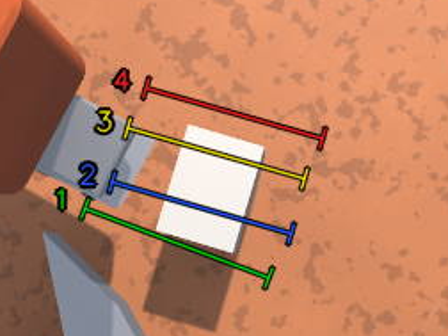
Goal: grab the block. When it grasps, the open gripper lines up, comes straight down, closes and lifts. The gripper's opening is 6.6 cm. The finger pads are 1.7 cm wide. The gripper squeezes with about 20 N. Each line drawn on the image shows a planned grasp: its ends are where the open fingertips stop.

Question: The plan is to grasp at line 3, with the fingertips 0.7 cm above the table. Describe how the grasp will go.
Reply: It's held firmly, and lifts cleanly.
